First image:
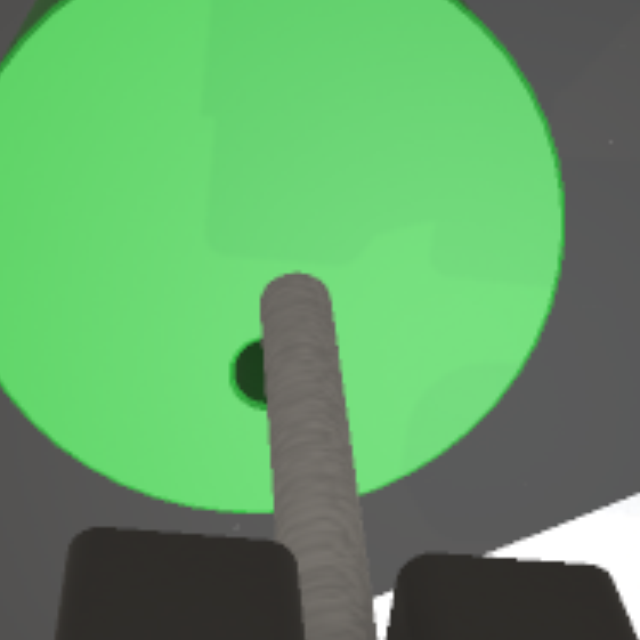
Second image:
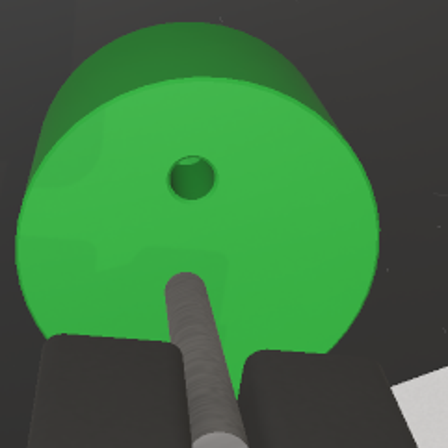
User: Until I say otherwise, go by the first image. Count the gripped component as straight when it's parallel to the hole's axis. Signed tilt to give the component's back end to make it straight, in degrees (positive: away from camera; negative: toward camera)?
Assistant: -11°

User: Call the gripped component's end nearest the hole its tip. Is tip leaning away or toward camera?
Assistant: toward

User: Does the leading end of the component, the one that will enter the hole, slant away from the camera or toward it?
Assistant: toward

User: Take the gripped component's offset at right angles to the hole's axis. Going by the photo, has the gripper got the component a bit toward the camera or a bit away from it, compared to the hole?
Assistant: A bit toward the camera, 11.4 mm.

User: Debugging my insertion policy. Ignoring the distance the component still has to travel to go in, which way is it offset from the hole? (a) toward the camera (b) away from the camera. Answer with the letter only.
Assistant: a

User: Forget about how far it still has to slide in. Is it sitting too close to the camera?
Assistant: Yes

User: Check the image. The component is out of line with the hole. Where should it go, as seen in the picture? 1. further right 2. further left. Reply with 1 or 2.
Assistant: 2

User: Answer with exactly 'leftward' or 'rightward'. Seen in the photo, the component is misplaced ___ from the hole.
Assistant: rightward
